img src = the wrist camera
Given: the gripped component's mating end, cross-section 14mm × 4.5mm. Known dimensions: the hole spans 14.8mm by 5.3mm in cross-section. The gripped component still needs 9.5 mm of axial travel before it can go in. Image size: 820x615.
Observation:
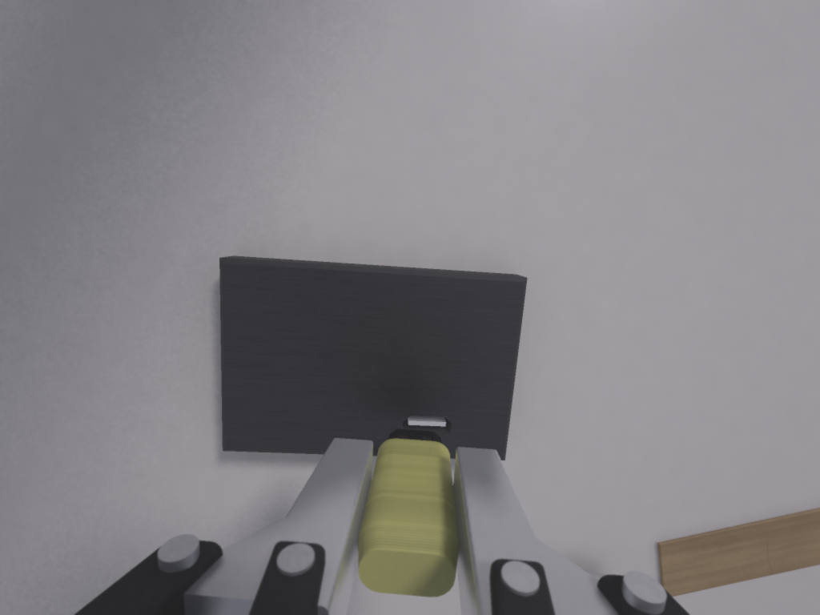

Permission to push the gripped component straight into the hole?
No. Tilt the gripped component's tail end 5.5° to the right, pivoting on its tip. Shift the gripped component 4.0 mm to the right and 2.0 mm away from the viewer. Then guide it straight in.
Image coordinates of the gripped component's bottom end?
[415, 437]
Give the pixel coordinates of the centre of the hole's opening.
[427, 424]
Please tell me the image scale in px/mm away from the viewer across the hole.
3.1
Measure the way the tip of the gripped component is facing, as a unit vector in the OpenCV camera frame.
[0.04, -0.18, 0.98]
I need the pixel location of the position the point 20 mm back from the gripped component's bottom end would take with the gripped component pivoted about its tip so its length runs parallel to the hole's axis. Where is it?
[421, 482]
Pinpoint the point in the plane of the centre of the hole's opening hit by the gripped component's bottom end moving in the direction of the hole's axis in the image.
[412, 421]
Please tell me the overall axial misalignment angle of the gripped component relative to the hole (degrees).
5.6°
